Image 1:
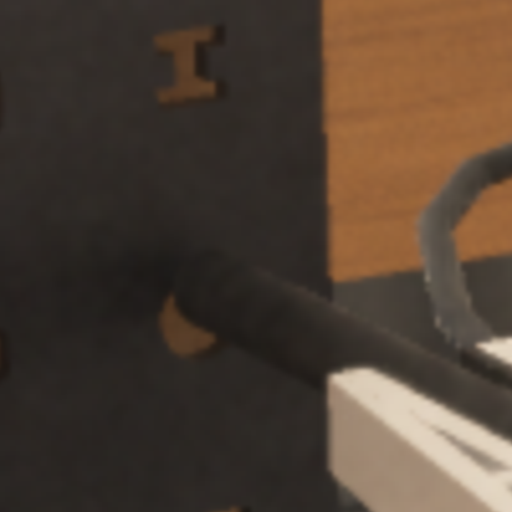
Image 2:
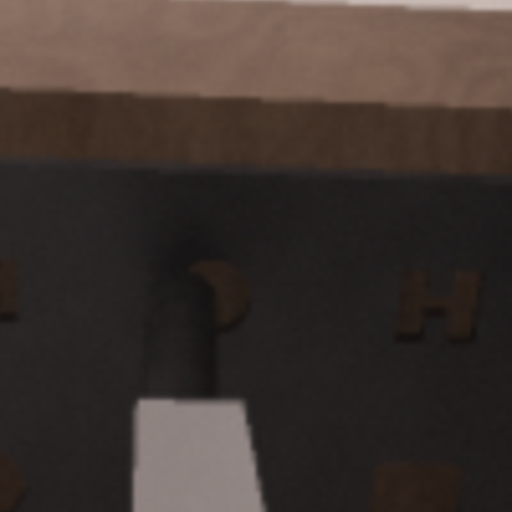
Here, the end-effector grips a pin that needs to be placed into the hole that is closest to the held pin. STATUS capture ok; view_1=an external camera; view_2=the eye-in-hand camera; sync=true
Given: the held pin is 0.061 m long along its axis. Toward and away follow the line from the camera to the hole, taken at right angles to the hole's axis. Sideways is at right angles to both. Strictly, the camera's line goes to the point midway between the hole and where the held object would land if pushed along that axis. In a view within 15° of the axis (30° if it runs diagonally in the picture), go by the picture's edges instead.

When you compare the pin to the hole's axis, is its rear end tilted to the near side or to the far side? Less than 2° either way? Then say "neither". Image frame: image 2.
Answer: neither
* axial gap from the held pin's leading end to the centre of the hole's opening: 1.4 mm
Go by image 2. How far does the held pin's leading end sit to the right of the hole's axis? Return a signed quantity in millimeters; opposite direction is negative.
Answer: -2.9
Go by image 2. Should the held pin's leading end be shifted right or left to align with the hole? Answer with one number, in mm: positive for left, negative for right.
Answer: -2.9
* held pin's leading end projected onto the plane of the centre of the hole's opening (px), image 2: (181, 296)
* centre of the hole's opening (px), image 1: (202, 316)
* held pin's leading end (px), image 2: (181, 302)
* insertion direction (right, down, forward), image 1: [-0.52, -0.33, 0.79]
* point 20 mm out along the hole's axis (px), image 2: (216, 392)
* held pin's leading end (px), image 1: (208, 287)
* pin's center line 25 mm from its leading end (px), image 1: (348, 358)
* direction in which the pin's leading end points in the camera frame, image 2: [0.00, -0.54, 0.84]
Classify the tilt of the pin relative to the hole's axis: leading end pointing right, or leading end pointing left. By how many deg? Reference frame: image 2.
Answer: right, 1.2°
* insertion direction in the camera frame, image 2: [-0.02, -0.54, 0.84]
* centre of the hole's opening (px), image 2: (211, 298)
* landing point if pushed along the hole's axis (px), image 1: (201, 283)
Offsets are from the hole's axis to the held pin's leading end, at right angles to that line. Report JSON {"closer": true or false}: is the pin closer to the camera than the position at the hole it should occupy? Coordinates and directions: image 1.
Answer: {"closer": true}
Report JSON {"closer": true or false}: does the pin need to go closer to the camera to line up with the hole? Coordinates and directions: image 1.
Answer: {"closer": false}
